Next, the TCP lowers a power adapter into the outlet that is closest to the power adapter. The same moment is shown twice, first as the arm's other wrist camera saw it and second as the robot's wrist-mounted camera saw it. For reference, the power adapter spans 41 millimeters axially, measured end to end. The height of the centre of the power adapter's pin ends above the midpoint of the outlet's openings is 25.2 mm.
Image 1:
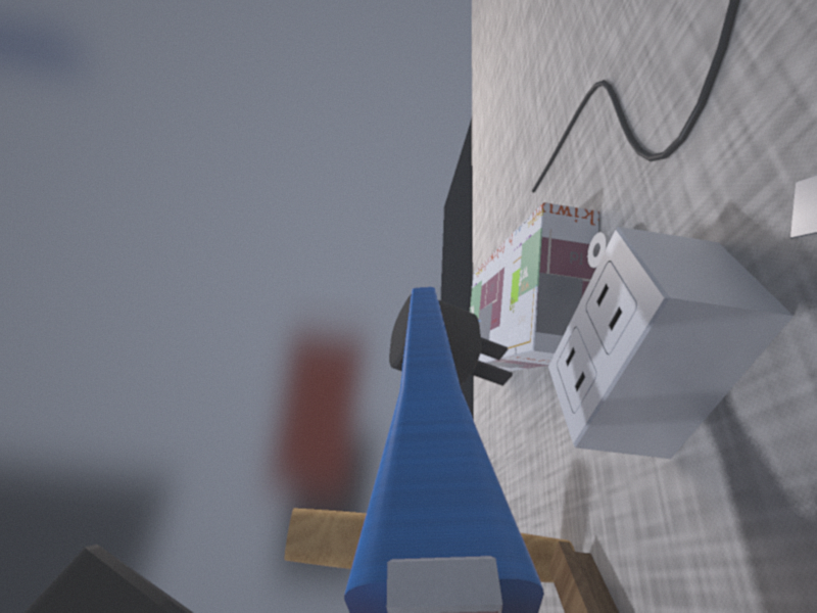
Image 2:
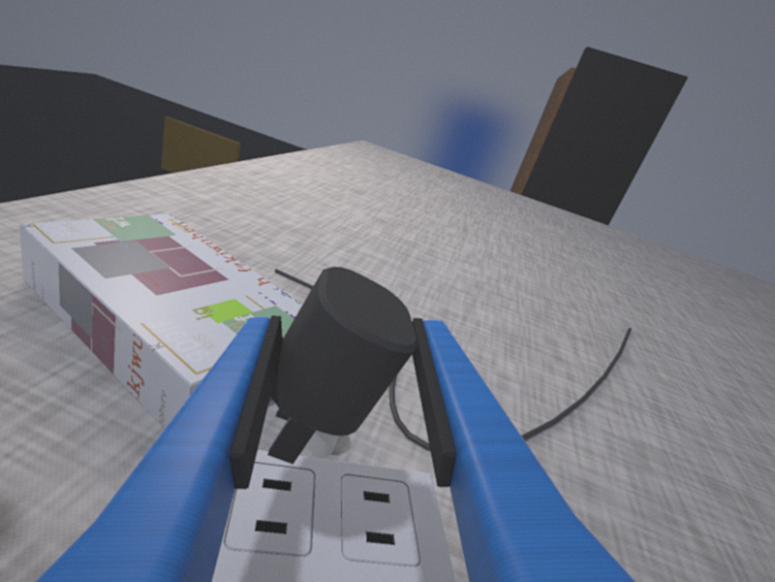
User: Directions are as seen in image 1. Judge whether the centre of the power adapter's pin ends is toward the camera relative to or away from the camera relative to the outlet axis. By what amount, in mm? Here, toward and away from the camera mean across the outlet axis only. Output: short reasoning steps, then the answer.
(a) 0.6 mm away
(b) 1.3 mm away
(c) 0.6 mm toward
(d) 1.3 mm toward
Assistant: Image 1: tip at (506,366), outlet at (575,368)
Image 2: tip at (283,438), outlet at (274,504)
Let g be the gap along the axis, d the offset away from image 1's camera, and s the offset downward in image 1
s ≈ 2.3 mm
In image 1 it looks 23.1 mm out along the axis: 0.9 g + 0.43 d = 23.1
In image 2 it looks -2.0 mm across the axis (right is positive): -0.75 d - 0.66 s = -2.0
Solving: g = 25.4 mm, d = 0.6 mm
=> a

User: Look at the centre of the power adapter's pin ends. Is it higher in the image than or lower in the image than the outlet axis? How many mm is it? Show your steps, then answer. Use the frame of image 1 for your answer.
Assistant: Tip at (506,366), outlet at (575,368)
Gap along the axis ≈ 25.2 mm
Pushed straight in, it lands at (573,375)
Its miss has a component of 6.5 px down in the image
Scale that way ≈ 2.76 px/mm
Offset = 6.5 / 2.76 = 2.4 mm
=> 2.4 mm lower

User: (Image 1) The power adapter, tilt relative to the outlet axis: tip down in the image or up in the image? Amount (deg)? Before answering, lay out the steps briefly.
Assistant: Tip at (506,366)
30 mm back along its center line: (431,339)
If it were straight, that would be at (424,355)
The difference has a component of 17.4 px up in the image
At about 2.86 px/mm, that's 17.4 / 2.86 = 6.1 mm
Its tail end leans asin(6.1 / 30) = 12° that way, so its tip points down in the image
=> 12° down

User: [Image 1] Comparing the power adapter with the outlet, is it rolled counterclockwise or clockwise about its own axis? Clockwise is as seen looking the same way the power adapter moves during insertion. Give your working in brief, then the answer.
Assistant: Across its tip, its midline runs from (501,371) to (511,361)
Matched to the outlet, that would run from (501,372) to (511,360)
So it's rolled about 2° clockwise
=> Clockwise

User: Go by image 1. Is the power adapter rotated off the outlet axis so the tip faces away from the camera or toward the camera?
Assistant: Away

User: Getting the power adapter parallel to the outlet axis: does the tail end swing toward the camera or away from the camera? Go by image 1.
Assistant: Away

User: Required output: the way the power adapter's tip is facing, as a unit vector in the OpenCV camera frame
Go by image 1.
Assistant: [0.92, 0.34, 0.21]

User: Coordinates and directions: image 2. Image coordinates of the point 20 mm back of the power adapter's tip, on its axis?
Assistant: (322,377)

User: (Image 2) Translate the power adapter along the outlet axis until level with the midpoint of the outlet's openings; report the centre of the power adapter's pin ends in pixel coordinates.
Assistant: (265,507)

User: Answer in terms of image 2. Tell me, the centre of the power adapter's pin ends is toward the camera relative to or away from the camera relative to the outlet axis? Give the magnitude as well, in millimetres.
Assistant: 1.3 mm toward

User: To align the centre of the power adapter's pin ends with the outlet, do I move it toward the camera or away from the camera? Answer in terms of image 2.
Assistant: Away

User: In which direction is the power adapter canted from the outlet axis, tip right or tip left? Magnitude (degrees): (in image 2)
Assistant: 15° left

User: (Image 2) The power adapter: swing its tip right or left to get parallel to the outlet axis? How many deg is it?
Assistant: 15° right
